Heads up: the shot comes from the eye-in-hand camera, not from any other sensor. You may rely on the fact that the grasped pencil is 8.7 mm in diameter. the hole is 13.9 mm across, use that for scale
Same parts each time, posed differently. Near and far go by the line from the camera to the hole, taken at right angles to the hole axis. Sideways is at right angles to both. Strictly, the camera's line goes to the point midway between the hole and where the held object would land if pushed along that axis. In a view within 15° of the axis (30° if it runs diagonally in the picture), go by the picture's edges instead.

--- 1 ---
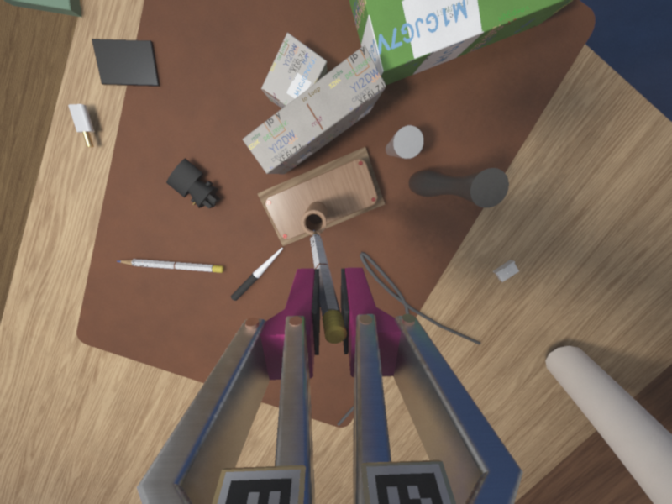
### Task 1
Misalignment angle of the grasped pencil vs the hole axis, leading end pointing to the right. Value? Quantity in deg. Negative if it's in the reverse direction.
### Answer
-6

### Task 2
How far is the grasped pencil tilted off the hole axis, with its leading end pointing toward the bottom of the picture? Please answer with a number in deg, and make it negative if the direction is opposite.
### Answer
-8
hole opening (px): [313, 222]
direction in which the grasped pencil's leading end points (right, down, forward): [-0.14, -0.44, 0.89]

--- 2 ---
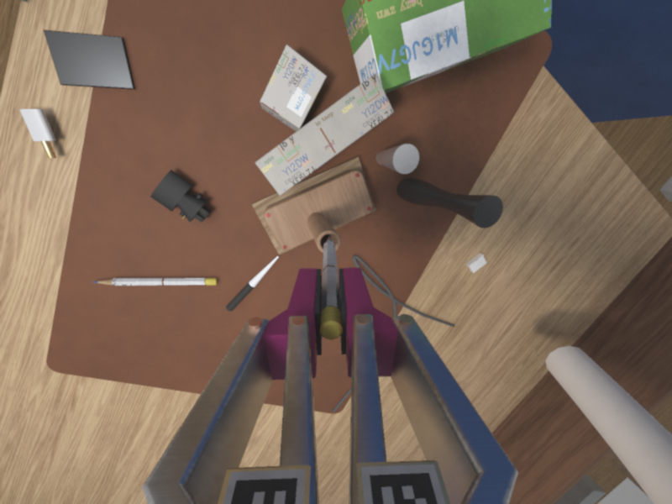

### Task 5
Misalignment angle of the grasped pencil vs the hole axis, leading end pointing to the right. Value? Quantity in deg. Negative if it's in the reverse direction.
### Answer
9

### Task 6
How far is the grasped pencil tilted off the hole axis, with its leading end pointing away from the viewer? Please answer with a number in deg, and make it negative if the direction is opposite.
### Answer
5
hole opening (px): [328, 242]
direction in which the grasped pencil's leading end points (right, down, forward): [-0.03, -0.38, 0.93]

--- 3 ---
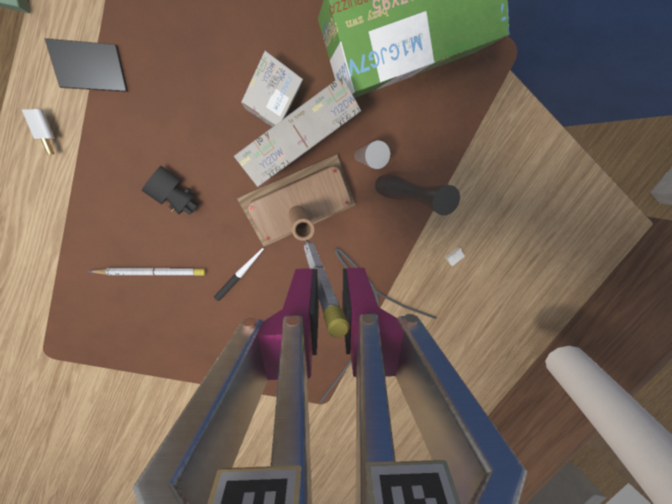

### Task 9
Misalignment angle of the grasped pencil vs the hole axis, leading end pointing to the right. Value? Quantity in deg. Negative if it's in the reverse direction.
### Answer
0

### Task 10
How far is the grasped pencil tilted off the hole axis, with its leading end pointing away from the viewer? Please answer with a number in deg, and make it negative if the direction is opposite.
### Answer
0
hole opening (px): [303, 230]
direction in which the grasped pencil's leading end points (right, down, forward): [-0.20, -0.36, 0.91]

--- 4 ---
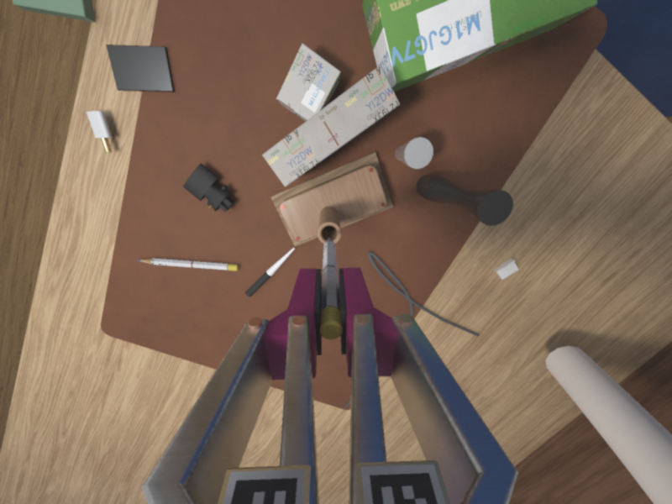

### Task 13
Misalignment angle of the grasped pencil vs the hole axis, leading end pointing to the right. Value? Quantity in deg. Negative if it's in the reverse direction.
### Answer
0

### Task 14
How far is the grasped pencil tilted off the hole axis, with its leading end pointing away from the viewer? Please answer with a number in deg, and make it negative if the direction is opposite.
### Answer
0
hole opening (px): [329, 233]
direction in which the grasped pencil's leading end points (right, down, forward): [-0.03, -0.38, 0.93]

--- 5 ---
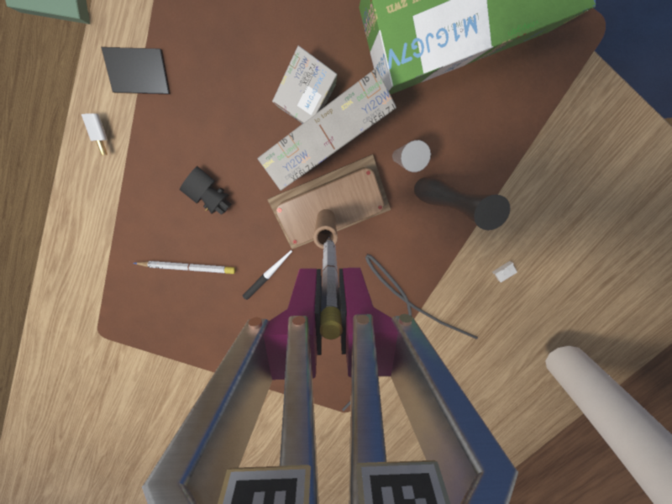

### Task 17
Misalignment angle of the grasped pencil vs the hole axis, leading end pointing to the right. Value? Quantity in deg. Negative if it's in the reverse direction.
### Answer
0

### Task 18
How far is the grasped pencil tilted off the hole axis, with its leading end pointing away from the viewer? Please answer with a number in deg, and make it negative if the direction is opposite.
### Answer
0
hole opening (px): [325, 237]
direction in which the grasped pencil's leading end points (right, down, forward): [-0.03, -0.38, 0.93]
